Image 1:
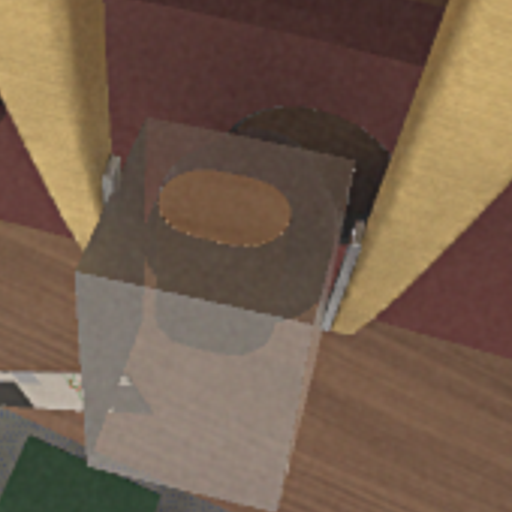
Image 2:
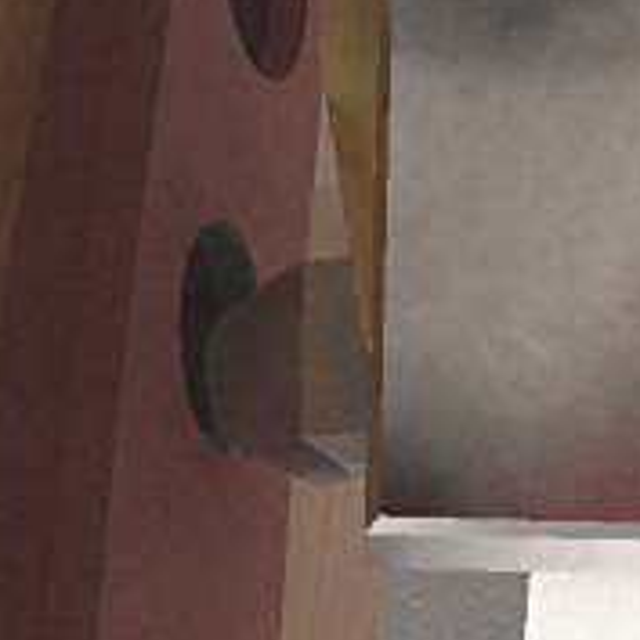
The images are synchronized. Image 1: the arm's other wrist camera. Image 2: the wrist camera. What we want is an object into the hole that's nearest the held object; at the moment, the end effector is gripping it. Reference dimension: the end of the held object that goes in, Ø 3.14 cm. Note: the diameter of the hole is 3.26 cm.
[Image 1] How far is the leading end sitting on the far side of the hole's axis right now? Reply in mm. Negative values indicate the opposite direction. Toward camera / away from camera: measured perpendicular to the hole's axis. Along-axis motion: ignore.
-1

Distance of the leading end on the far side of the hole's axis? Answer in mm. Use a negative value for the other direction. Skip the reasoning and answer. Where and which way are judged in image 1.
-1

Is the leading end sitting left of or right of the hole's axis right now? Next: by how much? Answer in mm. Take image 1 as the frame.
left, 8 mm

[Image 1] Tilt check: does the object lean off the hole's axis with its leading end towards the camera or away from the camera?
away

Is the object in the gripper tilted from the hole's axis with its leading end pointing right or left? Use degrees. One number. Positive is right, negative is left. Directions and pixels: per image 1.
-3

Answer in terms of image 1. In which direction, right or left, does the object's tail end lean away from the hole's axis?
right
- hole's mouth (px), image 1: x=311, y=179
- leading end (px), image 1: x=263, y=171
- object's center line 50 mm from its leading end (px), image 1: x=191, y=388
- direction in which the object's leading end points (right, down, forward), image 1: [0.24, -0.77, 0.60]
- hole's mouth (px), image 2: x=225, y=334
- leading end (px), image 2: x=235, y=382
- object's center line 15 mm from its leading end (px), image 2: x=335, y=371
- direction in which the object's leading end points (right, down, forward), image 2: [-0.96, 0.07, 0.28]
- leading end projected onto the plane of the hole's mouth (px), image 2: x=214, y=382
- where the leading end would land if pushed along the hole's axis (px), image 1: x=268, y=159
